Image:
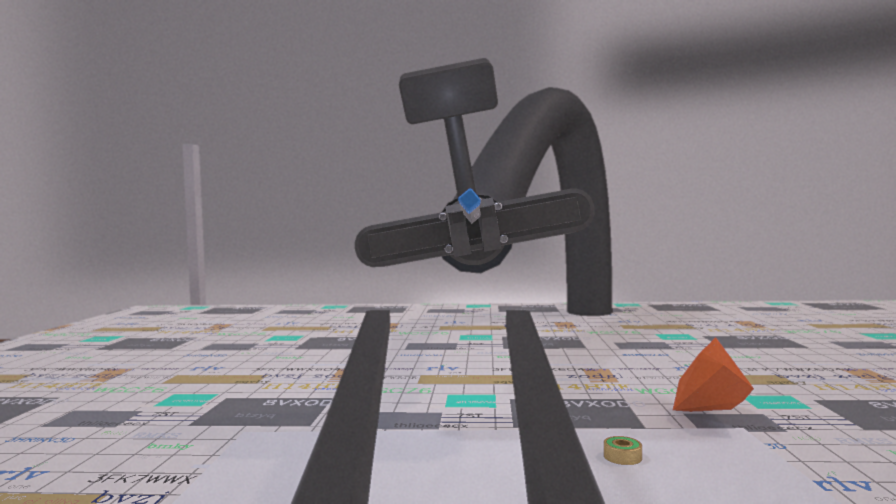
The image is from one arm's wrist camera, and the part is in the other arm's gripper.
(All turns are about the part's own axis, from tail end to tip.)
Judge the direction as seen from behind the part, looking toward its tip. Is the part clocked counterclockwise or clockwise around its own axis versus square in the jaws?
Clockwise
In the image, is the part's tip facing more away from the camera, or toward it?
Toward
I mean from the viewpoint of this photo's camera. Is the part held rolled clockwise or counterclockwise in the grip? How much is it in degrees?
Counterclockwise, 30 deg
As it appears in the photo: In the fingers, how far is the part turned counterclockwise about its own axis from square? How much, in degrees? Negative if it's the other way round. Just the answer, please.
30
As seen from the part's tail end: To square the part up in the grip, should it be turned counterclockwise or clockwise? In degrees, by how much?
Counterclockwise, 30 deg
